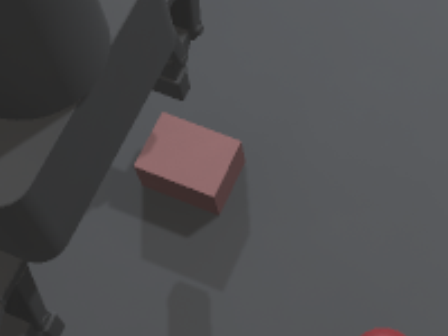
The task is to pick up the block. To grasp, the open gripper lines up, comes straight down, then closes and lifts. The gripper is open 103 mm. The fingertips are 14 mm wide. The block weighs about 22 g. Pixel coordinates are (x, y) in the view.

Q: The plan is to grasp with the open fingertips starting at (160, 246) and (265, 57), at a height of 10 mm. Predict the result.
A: It's held firmly, and lifts cleanly.
